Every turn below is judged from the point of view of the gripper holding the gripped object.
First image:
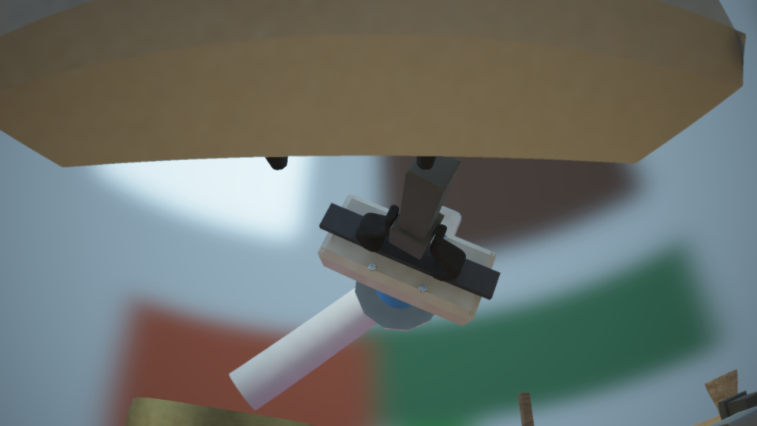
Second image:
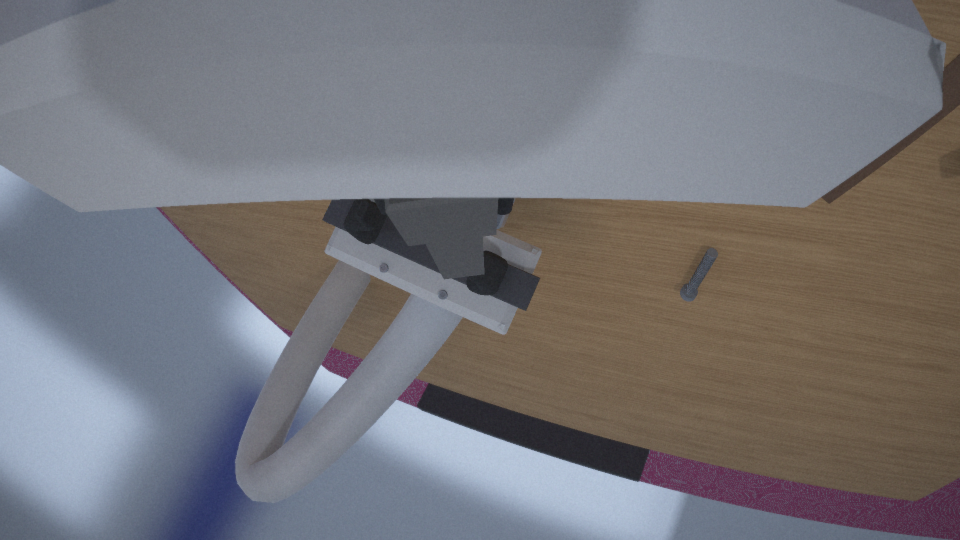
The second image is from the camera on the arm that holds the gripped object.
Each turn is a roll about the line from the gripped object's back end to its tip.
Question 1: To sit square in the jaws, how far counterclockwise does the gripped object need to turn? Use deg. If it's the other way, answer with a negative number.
-7
